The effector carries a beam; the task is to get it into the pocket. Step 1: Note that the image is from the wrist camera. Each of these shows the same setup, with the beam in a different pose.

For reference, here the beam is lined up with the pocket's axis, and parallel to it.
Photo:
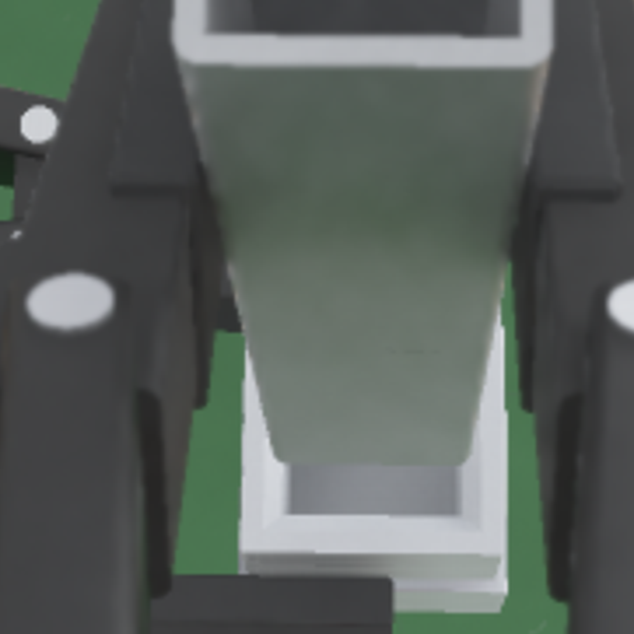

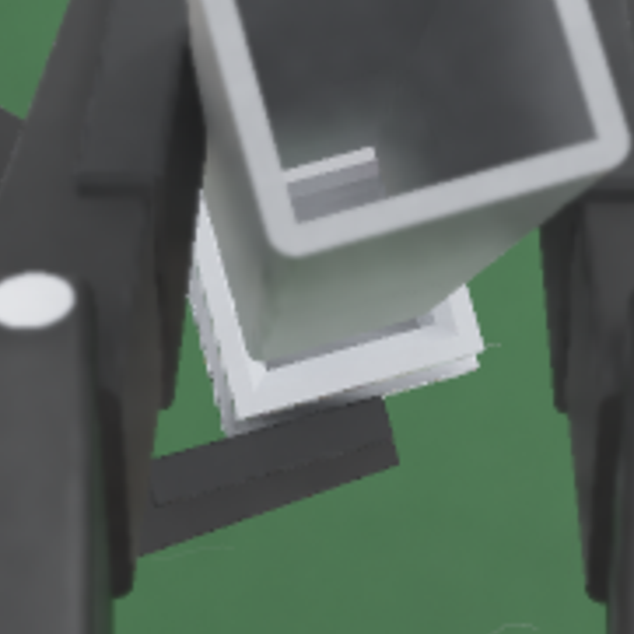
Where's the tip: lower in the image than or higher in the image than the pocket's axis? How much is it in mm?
0.9 mm lower
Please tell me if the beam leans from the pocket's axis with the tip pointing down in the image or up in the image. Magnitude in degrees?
0.1 degrees up
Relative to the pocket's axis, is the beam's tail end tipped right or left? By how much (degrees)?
0.5 degrees left
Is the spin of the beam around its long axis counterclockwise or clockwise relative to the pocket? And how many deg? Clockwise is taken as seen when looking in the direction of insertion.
0.5 degrees counterclockwise
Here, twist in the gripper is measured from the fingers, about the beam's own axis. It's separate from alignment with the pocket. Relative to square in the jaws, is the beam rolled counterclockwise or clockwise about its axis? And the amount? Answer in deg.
16.8 degrees counterclockwise
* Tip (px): (317, 245)

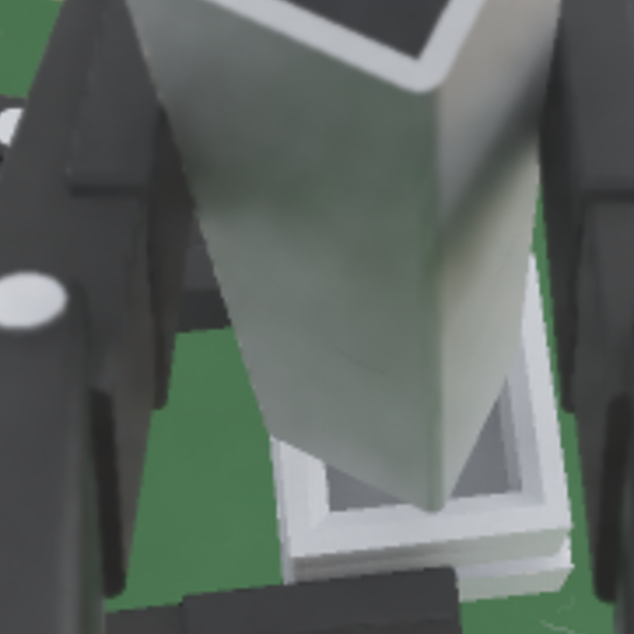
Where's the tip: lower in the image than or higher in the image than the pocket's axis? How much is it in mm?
0.4 mm lower
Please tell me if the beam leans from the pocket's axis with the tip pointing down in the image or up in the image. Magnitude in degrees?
1.6 degrees down
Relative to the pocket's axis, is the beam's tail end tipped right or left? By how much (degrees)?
1.5 degrees left
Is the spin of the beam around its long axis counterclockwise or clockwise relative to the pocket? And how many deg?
32.6 degrees clockwise
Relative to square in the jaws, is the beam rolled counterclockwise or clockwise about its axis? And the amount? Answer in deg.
25.8 degrees clockwise
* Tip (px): (392, 385)

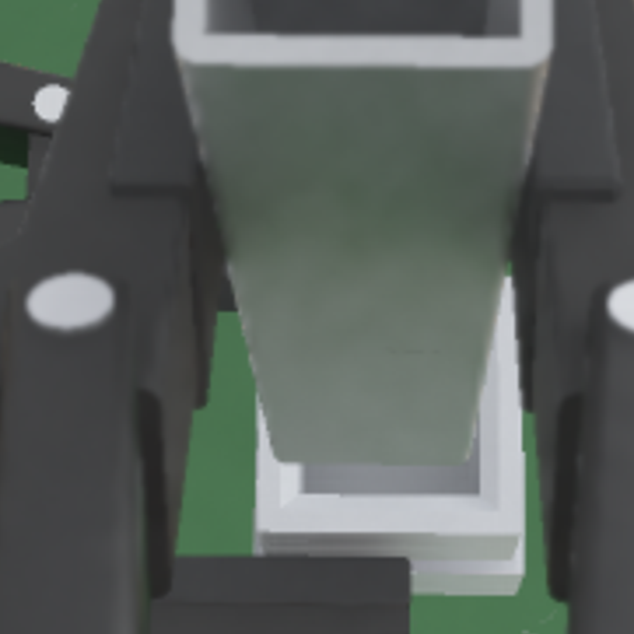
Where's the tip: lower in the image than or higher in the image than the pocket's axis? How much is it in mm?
1.8 mm lower
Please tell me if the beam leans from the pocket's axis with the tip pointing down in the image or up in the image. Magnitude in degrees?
0.0 degrees
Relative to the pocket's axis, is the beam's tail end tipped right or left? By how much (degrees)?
0.0 degrees
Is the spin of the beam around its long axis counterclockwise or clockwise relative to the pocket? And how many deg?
0.0 degrees
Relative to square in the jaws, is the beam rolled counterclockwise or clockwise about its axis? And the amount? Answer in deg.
0.0 degrees
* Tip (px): (372, 366)

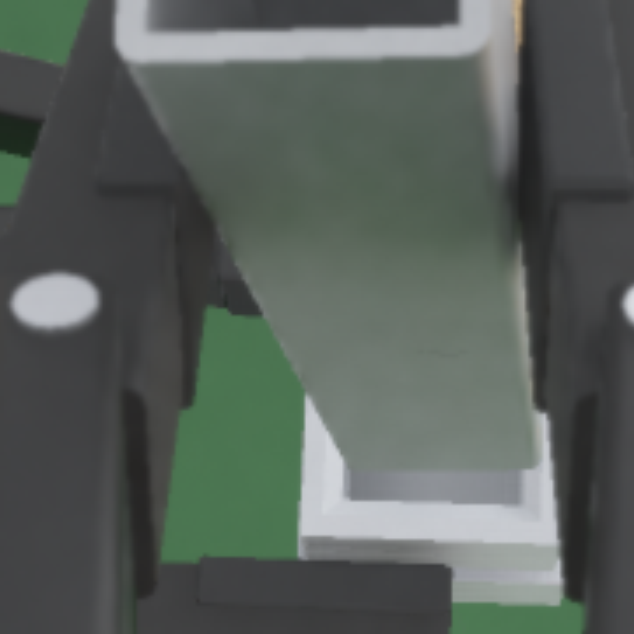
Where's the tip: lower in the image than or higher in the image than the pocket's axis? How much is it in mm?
2.0 mm lower
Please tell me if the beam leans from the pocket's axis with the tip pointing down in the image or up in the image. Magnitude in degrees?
0.4 degrees down
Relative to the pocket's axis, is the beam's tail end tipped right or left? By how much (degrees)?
3.7 degrees left
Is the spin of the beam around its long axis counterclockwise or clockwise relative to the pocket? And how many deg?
1.6 degrees counterclockwise
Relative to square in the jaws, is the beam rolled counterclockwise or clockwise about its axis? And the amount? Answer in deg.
0.0 degrees
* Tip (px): (442, 371)

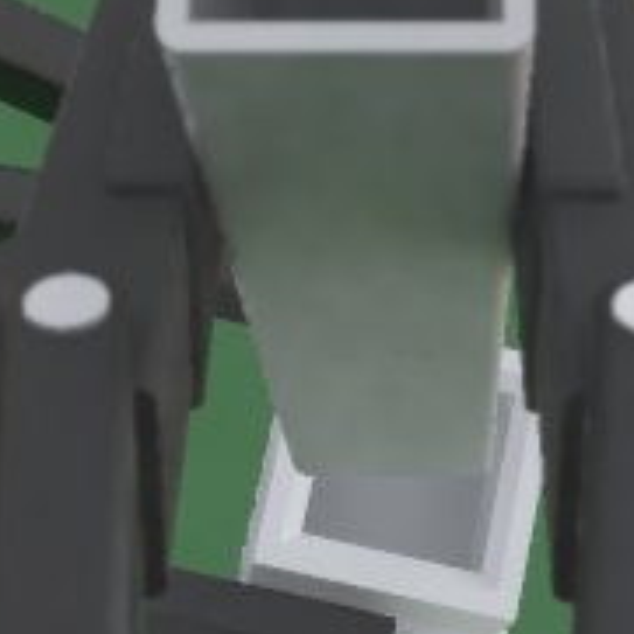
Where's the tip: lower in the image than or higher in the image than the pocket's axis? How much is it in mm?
4.2 mm higher
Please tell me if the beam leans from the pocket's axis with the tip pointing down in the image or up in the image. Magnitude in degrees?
1.9 degrees down
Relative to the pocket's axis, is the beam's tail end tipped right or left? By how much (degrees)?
5.8 degrees left
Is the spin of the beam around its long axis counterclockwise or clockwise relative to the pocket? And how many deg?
11.4 degrees counterclockwise
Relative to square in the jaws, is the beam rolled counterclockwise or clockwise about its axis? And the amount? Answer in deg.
0.0 degrees
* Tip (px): (392, 377)

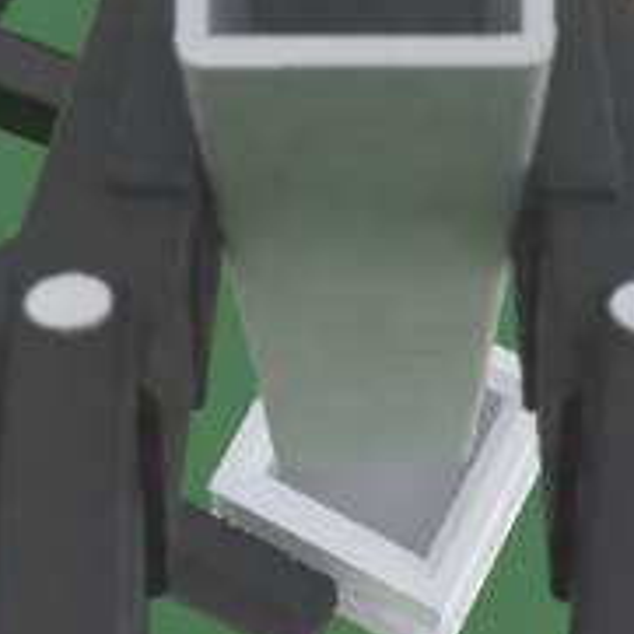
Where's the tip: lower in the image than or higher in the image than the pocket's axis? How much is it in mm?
1.8 mm higher
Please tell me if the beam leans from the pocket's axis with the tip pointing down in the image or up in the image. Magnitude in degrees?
0.0 degrees
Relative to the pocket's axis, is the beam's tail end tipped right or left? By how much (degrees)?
0.0 degrees
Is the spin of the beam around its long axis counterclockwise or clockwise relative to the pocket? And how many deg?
28.1 degrees counterclockwise
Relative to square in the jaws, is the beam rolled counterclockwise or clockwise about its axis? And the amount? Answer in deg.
0.9 degrees counterclockwise
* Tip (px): (372, 366)

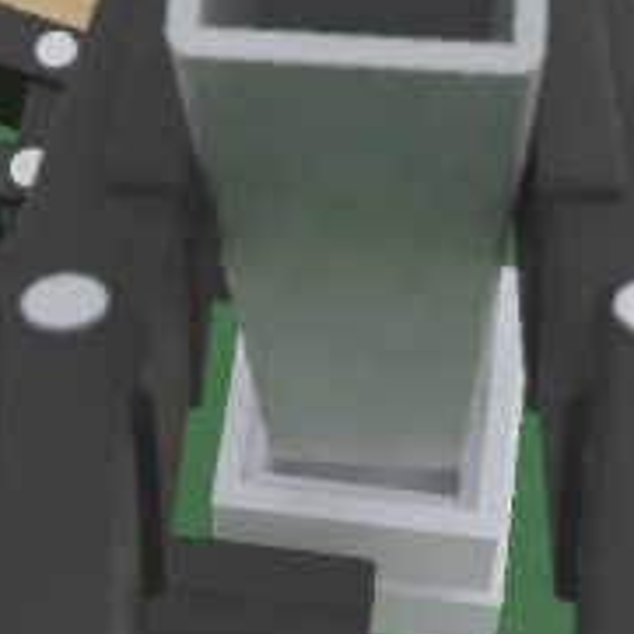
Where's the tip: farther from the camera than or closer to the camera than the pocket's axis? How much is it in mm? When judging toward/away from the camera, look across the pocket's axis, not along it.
0.0 mm
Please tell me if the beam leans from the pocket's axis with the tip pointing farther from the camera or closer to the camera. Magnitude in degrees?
6.8 degrees farther
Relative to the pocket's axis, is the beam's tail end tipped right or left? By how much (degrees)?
0.3 degrees left
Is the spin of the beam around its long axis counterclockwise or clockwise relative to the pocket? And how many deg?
3.7 degrees counterclockwise
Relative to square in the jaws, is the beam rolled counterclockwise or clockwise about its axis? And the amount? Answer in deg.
2.8 degrees clockwise
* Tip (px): (372, 366)
